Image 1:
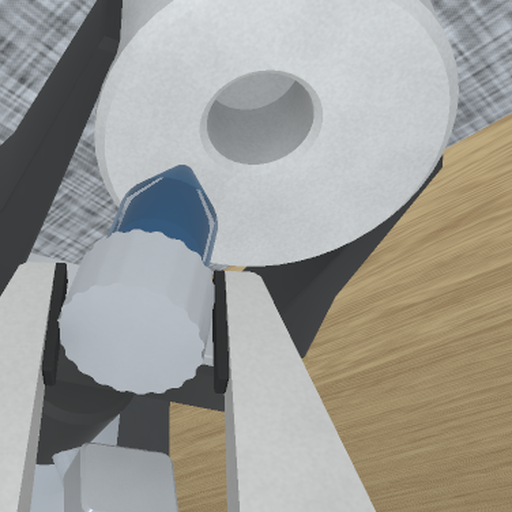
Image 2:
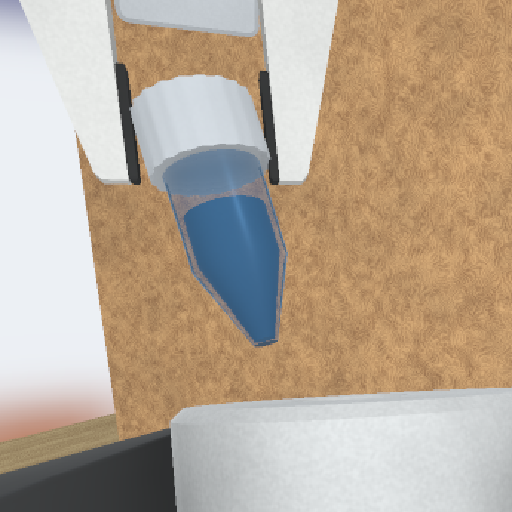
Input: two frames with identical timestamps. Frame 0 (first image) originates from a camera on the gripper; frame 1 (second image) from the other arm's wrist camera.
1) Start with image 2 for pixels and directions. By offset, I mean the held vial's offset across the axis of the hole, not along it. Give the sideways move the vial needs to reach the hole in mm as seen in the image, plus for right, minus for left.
+15.2 mm
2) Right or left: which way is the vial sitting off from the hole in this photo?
left
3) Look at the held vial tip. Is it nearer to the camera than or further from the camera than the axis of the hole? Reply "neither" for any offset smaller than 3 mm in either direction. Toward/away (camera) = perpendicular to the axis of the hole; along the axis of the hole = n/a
Nearer
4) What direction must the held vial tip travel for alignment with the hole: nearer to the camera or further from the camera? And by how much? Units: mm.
Further, 4.7 mm
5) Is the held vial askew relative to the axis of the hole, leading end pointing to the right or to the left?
Right
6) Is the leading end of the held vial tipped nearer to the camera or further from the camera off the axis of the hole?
Nearer
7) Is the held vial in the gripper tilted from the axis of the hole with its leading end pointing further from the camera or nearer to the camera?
Nearer
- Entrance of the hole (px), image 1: [260, 126]
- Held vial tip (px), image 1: [182, 174]
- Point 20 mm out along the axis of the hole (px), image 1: [271, 194]
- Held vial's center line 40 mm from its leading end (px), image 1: [139, 310]
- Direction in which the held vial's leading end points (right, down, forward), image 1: [0.21, -0.70, 0.68]
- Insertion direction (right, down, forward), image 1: [0.00, -0.81, 0.59]
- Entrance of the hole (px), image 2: [350, 397]
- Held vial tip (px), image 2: [266, 343]
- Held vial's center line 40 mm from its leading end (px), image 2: [203, 143]
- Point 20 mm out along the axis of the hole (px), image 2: [343, 298]
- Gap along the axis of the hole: 11.3 mm
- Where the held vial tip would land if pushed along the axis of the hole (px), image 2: [270, 402]
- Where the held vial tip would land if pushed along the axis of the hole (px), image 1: [180, 138]
